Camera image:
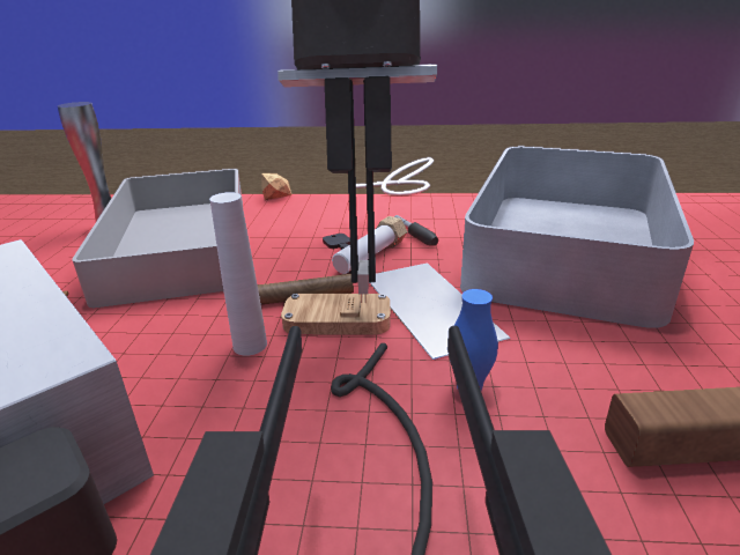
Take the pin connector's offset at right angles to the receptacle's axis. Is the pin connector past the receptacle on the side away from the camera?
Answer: No
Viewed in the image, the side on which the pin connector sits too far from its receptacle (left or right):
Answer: Right
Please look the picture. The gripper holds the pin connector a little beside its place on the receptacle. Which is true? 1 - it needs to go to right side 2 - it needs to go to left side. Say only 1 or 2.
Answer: 2
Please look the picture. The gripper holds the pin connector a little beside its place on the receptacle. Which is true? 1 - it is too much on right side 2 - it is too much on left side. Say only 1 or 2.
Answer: 1
